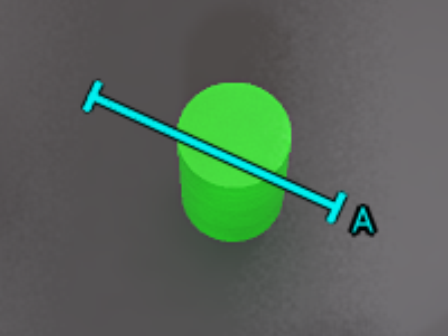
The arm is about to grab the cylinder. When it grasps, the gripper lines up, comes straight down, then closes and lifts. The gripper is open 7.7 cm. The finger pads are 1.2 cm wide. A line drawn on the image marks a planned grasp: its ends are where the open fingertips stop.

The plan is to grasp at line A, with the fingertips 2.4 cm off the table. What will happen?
It's held firmly, and lifts cleanly.
